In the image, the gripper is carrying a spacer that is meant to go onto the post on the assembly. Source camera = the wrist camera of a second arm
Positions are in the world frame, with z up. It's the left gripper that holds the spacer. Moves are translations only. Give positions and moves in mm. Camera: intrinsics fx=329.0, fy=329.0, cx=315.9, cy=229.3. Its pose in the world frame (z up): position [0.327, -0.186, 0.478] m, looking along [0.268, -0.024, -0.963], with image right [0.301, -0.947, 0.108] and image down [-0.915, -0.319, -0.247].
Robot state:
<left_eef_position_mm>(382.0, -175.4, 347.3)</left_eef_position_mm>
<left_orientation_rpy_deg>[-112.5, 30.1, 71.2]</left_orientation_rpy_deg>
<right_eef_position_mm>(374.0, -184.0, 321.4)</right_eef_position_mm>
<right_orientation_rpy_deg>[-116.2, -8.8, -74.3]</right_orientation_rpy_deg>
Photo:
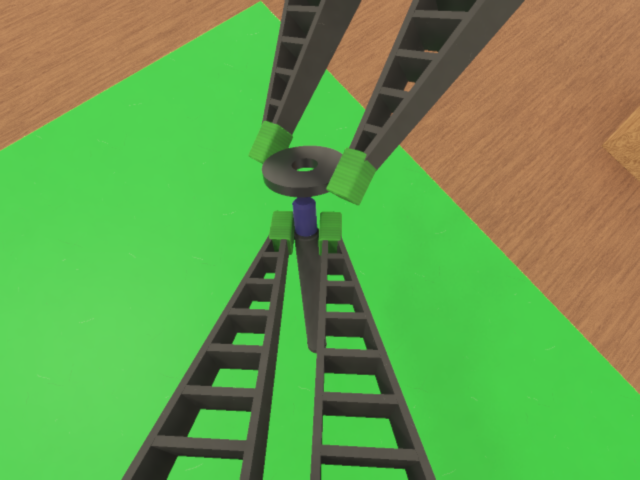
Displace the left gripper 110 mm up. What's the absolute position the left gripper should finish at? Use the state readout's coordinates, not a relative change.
(382.0, -175.4, 457.3)
